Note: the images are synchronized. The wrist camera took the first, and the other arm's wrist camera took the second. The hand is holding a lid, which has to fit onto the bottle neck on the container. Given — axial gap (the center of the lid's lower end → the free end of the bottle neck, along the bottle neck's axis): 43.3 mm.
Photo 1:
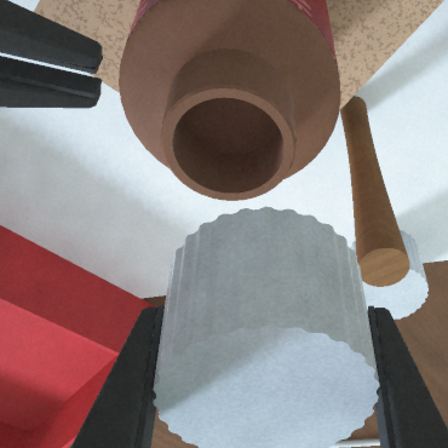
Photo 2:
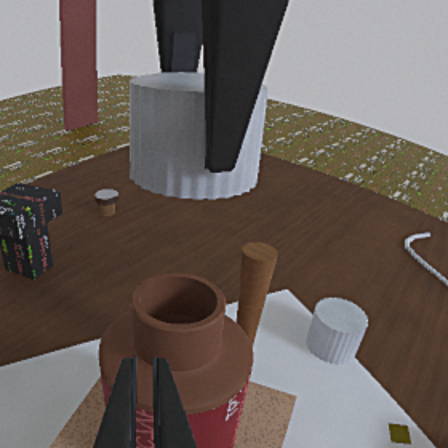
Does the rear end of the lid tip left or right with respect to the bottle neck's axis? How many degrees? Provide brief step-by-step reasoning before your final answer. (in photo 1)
Leading end at [266, 282]
30 mm back along its center line: [268, 396]
If it were straight, that would be at [267, 396]
The difference has a component of 1.1 px right
At about 5.47 px/mm, that's 1.1 / 5.47 = 0.2 mm
Its rear end leans asin(0.2 / 30) = 0° that way
=> 0°
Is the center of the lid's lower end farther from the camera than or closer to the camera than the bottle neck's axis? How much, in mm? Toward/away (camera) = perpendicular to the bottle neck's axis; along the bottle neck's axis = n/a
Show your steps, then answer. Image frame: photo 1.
Photo 1: leading end at [266, 282], bottle neck at [228, 148]
Photo 2: leading end at [193, 174], bottle neck at [178, 298]
Let g be the gap along the axis, d the offset away from photo 1's camera, and s the offset to the right in photo 1
s ≈ 9.7 mm
In photo 1 it looks 27.4 mm out along the axis: 0.54 g + 0.84 d - 0.04 s = 27.4
In photo 2 it looks 40.9 mm out along the axis: 0.8 g + 0.14 d + 0.59 s = 40.9
Solving: g = 43.0 mm, d = 5.4 mm
=> Farther, 5.4 mm
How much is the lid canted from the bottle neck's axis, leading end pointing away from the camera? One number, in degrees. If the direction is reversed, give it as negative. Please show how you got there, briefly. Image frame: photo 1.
If it were straight, the lid would be seen about 44° from end-on
It's seen about 44° from end-on
Its rear end leans 44 - 44 = 0°
=> 0
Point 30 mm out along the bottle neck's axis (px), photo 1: [223, 222]
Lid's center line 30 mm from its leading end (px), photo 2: [198, 84]
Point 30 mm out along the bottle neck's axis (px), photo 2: [182, 224]
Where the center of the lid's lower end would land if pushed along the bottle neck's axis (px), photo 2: [186, 282]
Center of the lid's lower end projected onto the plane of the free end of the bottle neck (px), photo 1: [265, 167]
